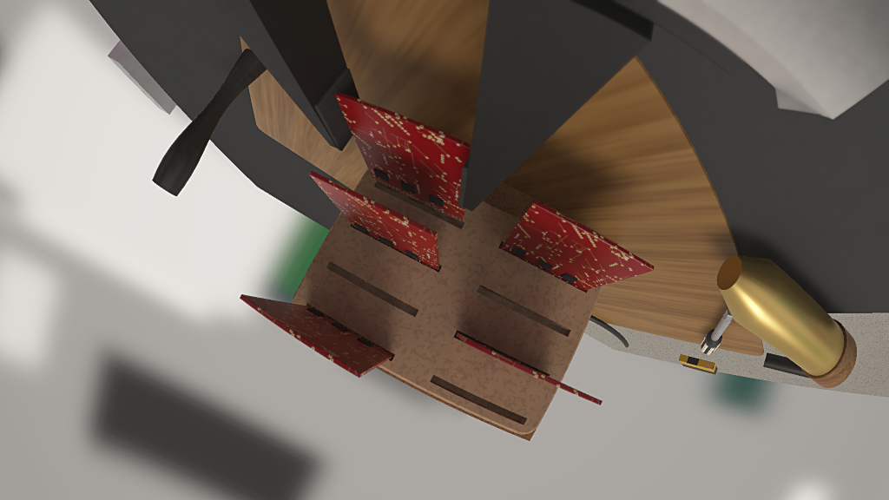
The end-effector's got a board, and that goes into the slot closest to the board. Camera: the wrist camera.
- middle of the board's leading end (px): [417, 198]
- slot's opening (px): [417, 203]
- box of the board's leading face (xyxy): [374, 177, 462, 221]
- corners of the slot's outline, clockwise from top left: [377, 180], [464, 222], [461, 229], [373, 186]
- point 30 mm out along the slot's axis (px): [413, 179]
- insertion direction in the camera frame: [0.00, 0.22, 0.98]
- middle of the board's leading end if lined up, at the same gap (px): [416, 196]
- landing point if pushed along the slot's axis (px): [418, 205]
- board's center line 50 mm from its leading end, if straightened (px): [406, 146]
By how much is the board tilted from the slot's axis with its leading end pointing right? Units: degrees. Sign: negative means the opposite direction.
0
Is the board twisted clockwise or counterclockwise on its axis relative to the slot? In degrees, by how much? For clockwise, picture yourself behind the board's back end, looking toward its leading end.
0°
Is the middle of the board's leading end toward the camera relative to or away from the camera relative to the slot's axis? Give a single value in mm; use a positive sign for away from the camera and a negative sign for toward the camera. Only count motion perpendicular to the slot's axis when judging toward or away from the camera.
-1
